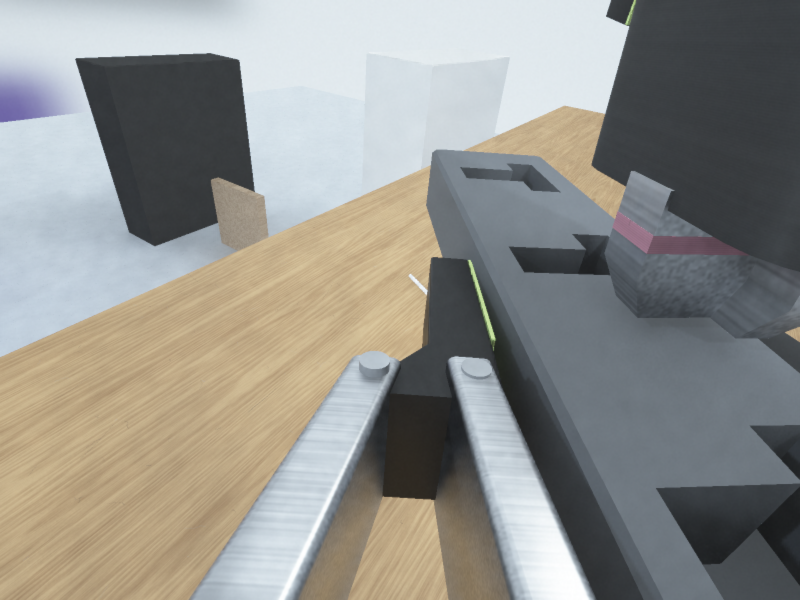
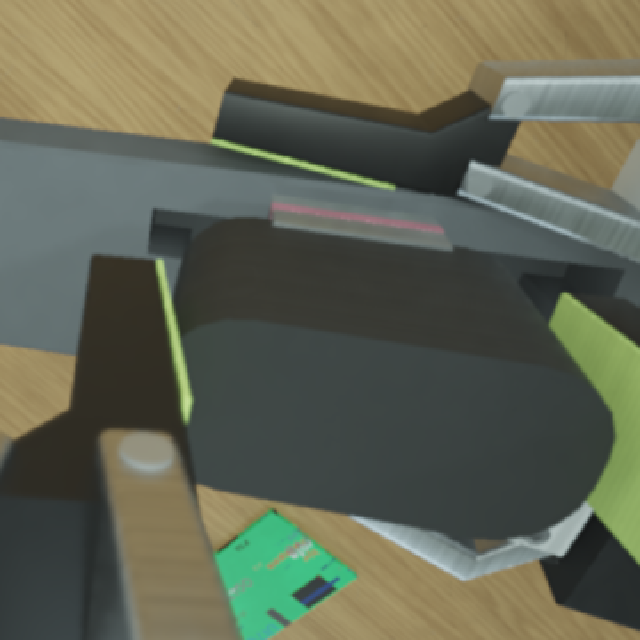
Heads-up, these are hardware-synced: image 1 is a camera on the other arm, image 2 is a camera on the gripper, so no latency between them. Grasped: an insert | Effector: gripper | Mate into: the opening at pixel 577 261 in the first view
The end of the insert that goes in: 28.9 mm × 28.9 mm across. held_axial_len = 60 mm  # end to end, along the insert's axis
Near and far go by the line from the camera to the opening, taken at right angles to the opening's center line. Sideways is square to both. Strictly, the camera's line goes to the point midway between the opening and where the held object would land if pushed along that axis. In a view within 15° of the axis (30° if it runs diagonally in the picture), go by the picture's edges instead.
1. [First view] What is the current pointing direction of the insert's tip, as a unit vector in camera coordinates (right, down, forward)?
[-0.06, 0.85, 0.52]

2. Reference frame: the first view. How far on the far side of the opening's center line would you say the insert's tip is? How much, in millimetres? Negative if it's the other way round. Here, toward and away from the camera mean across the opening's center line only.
-11.2

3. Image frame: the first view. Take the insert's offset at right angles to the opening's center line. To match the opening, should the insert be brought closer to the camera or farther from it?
Farther

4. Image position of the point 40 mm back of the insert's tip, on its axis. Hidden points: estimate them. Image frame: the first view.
[784, 70]

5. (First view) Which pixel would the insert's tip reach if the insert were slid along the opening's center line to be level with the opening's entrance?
[670, 317]

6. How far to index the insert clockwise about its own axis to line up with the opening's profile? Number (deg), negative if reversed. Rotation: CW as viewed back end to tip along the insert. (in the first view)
0

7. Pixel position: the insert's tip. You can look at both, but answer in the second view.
[329, 261]

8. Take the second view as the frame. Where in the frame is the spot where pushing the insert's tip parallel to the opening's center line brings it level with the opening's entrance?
[328, 256]

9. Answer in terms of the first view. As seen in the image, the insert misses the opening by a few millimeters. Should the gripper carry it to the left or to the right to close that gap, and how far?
To the left, 20.9 mm

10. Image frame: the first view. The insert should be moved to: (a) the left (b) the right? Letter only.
a

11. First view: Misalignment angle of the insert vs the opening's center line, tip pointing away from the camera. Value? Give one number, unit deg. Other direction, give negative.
-1

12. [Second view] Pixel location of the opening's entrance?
[214, 285]

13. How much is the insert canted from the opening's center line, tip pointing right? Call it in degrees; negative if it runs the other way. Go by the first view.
3

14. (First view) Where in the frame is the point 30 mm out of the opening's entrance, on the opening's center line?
[625, 126]

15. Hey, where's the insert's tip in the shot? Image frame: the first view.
[676, 306]

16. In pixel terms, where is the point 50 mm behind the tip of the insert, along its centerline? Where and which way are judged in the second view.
[359, 392]

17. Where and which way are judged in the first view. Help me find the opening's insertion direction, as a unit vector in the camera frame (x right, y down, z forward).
[-0.09, 0.83, 0.55]

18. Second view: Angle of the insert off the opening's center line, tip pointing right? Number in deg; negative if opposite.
3
